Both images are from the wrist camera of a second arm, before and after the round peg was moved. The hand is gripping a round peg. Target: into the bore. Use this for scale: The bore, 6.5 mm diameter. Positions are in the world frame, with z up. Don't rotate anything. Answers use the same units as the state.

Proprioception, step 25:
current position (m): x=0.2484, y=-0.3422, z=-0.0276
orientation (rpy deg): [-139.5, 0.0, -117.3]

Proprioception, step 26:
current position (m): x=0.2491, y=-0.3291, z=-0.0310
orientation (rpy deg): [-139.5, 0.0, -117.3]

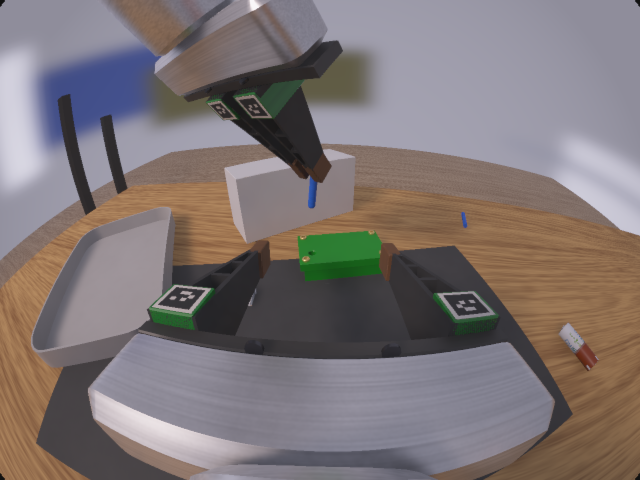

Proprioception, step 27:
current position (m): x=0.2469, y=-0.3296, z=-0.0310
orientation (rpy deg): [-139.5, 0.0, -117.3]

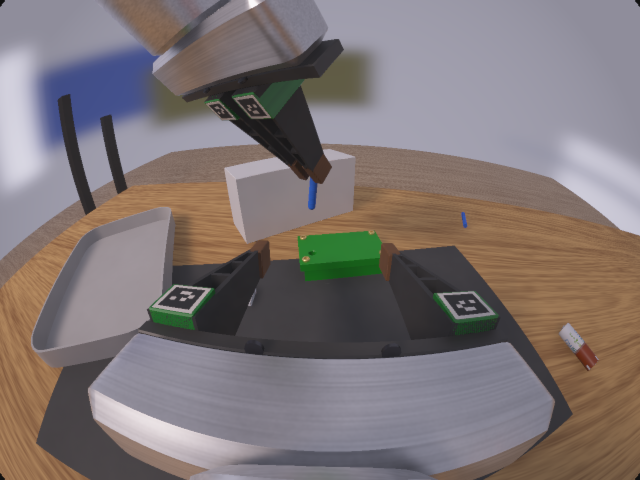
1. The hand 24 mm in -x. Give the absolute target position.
x=0.2229, y=-0.3296, z=-0.0310

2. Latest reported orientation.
[-139.5, 0.0, -117.3]
